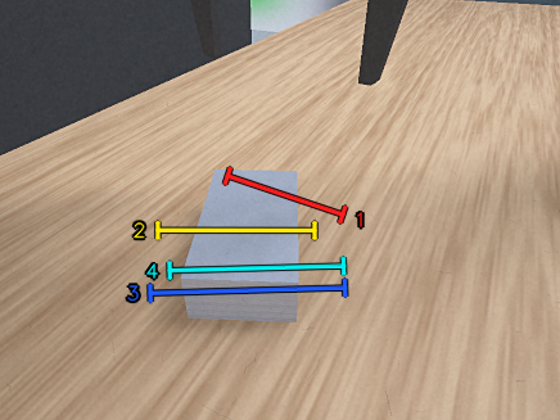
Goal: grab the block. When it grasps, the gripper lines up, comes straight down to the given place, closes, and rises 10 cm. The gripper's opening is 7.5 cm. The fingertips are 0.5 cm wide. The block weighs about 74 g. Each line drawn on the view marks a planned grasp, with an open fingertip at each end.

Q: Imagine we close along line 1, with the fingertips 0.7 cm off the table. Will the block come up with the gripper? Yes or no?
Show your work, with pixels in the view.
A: Open fingertips: (227, 175) and (342, 214)
Way in: clear.
The fingers overlap it by 1.6 cm from their tips.
They meet a corner or a slope.
That's too steep for friction to hold.
Answer: No
